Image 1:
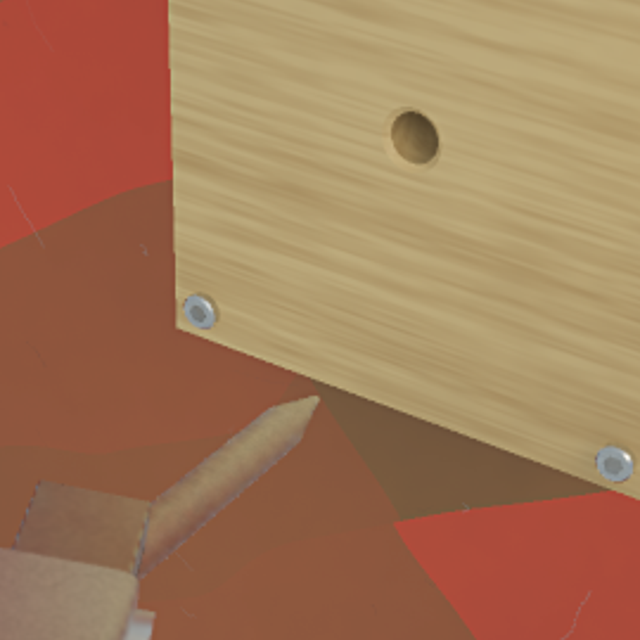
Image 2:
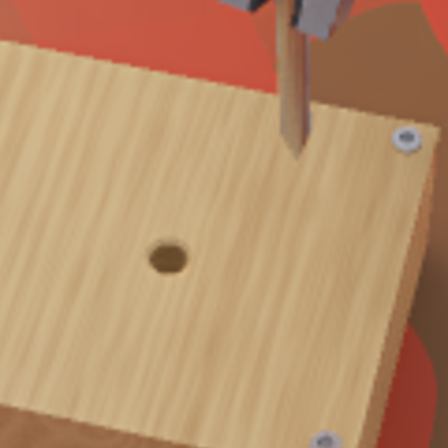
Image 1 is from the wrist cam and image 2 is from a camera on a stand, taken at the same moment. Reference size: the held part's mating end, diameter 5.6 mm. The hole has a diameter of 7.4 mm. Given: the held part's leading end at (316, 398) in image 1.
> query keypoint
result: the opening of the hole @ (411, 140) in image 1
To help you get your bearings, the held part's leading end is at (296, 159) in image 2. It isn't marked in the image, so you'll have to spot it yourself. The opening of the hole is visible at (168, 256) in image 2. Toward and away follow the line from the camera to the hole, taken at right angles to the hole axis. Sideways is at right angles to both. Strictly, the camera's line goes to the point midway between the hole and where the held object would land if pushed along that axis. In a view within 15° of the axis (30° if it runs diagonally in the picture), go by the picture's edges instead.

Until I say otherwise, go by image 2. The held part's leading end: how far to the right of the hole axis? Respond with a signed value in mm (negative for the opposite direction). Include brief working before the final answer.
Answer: Leading end at (296, 159), hole at (168, 256)
Gap along the axis ≈ 31.9 mm
Pushed straight in, it lands at (292, 260)
Its miss has a component of 123.8 px to the right
Scale that way ≈ 5.21 px/mm
Offset = 123.8 / 5.21 = 23.8 mm
So: 23.8

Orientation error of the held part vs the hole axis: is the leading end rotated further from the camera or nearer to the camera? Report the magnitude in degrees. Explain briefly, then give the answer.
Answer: If it were straight, the held part would be seen about 38° from end-on
It's seen about 39° from end-on
Its tail end leans 39 - 38 = 1° further from the camera, so its leading end points nearer to the camera
So: nearer, 1°
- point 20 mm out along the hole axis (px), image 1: (338, 189)
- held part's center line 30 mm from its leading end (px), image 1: (181, 511)
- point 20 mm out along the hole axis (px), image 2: (167, 194)
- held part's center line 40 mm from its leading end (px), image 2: (292, 14)
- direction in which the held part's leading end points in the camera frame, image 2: [0.04, 0.65, 0.76]
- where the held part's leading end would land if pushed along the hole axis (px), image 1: (427, 299)

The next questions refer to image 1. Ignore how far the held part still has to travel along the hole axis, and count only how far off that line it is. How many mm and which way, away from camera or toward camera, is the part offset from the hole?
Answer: 14.4 mm away from the camera.

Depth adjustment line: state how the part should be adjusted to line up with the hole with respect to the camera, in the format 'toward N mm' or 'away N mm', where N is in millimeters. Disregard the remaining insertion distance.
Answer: toward 14.4 mm
